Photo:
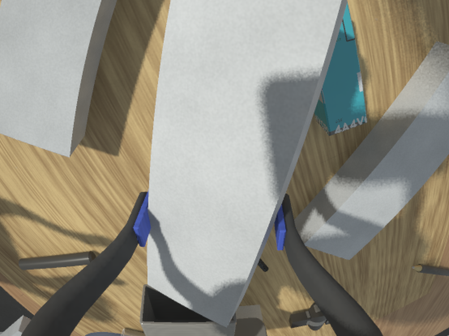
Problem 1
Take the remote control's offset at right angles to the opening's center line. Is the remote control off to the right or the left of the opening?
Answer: It's off to the right.

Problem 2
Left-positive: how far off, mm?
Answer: -4.3 mm

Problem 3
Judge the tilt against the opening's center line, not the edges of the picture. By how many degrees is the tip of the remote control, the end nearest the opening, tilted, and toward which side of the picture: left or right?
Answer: 8° to the left

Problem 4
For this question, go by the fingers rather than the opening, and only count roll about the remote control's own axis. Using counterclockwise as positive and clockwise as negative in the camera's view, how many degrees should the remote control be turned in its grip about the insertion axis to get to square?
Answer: +23°

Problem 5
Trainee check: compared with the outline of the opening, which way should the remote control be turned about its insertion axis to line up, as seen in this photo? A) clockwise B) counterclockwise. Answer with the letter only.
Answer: B

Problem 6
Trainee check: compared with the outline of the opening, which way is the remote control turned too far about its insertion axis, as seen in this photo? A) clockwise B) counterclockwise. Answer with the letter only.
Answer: A

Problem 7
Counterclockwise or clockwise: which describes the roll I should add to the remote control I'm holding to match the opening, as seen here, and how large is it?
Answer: Counterclockwise, 31°.

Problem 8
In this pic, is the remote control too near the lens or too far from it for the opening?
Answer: Too far
